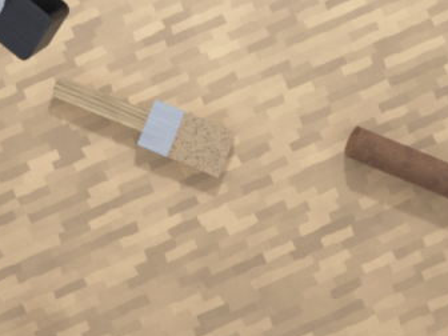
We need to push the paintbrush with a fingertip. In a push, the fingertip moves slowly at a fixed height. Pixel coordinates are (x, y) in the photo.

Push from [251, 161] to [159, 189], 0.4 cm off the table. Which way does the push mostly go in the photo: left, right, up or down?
left

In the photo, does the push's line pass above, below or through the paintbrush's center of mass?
Below it

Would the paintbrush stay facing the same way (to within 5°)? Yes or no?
No
